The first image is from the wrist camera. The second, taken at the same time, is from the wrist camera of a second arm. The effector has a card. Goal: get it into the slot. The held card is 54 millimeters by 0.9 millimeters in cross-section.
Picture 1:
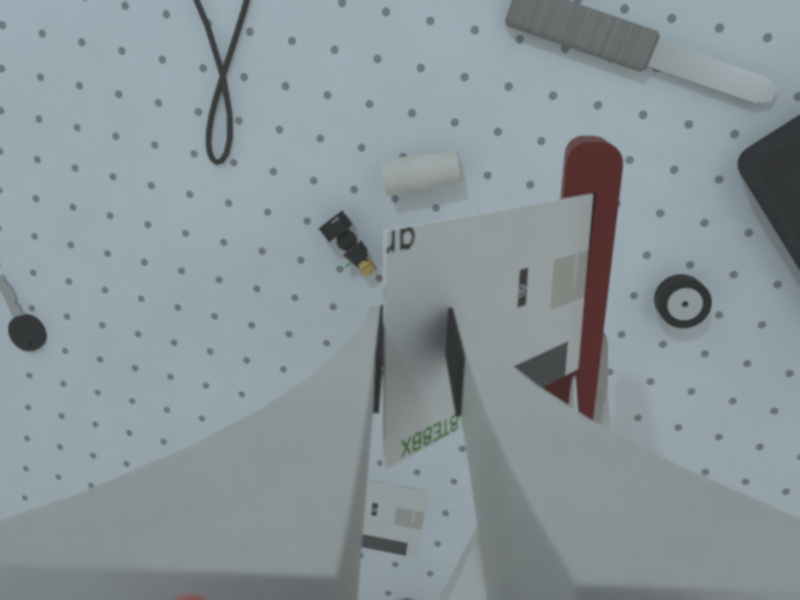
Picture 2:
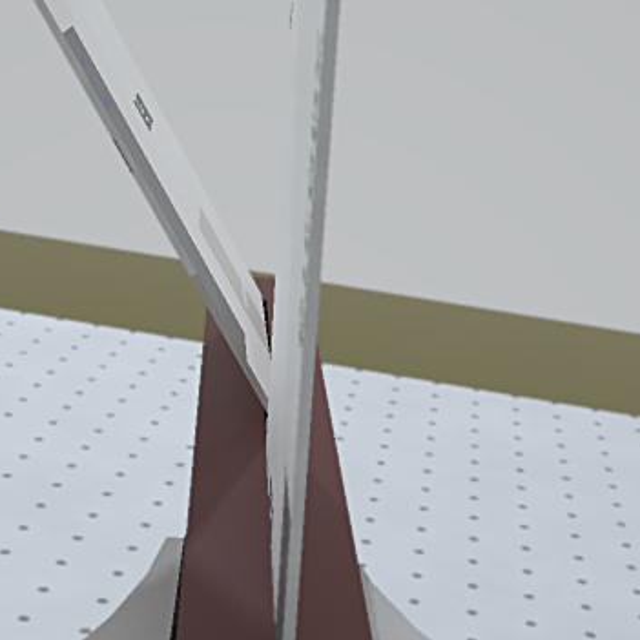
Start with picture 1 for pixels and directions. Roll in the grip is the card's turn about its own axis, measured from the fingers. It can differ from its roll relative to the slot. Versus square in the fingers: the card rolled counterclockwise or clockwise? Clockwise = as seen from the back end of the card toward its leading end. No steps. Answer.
Counterclockwise
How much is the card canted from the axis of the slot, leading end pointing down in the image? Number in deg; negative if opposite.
0
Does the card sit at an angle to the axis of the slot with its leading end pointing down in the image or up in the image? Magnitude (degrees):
0 degrees
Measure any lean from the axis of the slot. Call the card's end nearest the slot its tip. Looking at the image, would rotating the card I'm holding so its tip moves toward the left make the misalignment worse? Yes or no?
No
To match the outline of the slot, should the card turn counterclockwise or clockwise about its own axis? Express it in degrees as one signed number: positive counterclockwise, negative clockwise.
-1
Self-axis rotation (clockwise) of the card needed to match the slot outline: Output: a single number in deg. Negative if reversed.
1
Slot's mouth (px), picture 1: [584, 283]
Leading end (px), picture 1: [584, 284]
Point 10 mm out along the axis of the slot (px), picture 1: [585, 292]
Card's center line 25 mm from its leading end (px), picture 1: [539, 300]
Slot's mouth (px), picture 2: [265, 352]
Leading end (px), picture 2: [266, 349]
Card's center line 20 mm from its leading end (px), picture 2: [194, 219]
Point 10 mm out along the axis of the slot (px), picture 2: [269, 279]
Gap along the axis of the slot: 0.4 mm
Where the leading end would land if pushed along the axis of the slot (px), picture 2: [266, 352]
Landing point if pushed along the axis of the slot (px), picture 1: [584, 283]
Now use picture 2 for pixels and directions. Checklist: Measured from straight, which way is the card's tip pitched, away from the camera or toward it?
The tip is pitched 2° away from the camera.
